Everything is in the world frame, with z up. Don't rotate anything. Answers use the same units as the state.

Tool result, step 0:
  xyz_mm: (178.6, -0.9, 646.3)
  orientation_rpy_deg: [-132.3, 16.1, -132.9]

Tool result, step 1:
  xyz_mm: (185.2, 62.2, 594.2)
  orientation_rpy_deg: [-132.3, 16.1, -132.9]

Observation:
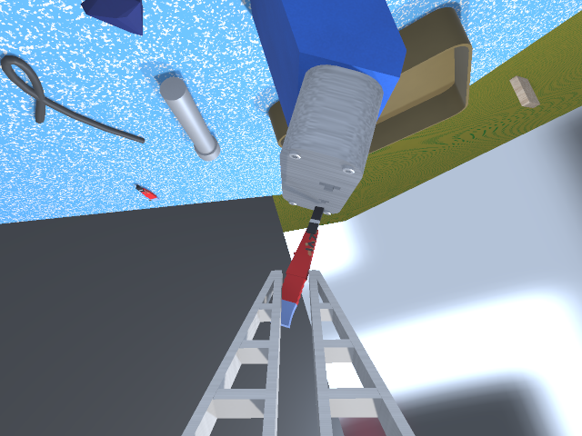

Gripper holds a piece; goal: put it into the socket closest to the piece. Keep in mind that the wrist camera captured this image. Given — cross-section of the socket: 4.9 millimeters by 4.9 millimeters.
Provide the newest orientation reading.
[-132.3, 16.1, -132.9]

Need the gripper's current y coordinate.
62.2

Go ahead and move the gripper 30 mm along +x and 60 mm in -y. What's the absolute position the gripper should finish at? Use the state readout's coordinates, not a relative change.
(215.2, 2.2, 594.2)

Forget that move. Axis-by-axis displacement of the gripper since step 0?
(6.6, 63.1, -52.1)
